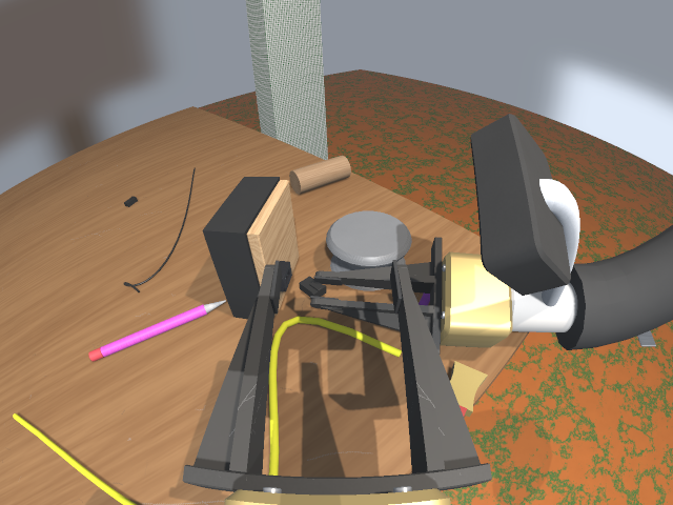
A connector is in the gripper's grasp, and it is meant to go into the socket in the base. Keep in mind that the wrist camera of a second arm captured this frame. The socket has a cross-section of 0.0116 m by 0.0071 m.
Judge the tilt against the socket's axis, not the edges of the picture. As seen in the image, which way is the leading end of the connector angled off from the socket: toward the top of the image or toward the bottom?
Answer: top

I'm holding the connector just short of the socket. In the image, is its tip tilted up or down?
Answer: Up

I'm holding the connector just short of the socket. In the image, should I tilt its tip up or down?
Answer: Down

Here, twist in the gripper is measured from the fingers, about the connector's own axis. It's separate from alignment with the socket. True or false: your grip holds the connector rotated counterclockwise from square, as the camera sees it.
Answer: False

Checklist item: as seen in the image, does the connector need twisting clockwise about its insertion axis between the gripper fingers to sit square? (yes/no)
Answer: No

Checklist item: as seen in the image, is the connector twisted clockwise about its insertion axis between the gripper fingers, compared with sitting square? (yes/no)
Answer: Yes

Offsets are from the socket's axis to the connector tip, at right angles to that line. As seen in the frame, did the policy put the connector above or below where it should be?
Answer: Below

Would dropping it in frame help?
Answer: No

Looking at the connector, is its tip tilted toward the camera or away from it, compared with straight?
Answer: away

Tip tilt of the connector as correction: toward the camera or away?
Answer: As correction, the tip should be tilted 26° toward the camera.

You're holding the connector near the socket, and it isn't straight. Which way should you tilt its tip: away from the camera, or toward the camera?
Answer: toward
